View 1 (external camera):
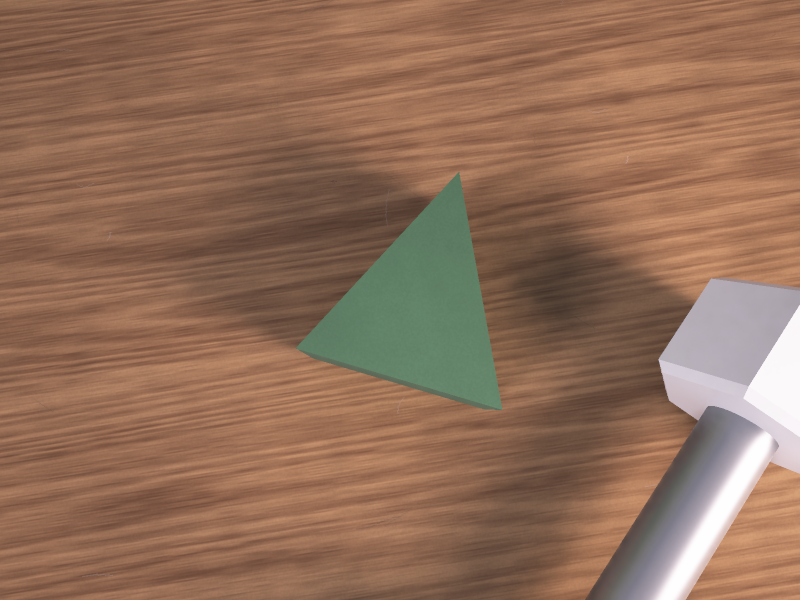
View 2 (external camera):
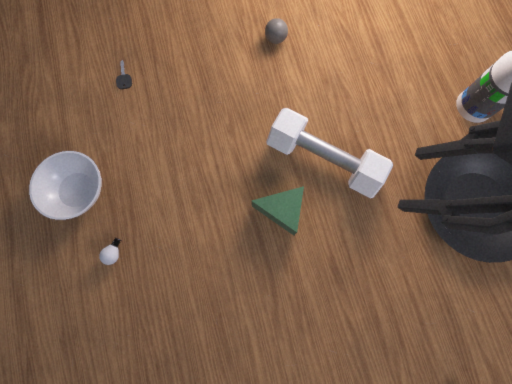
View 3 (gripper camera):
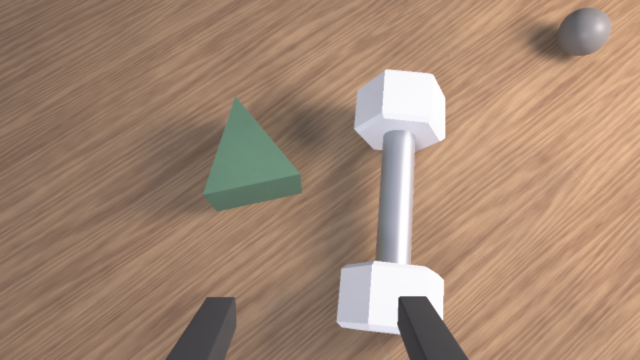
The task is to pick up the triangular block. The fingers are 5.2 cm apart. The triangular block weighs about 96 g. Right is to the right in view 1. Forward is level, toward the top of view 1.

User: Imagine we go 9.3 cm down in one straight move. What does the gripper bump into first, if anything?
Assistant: Nothing
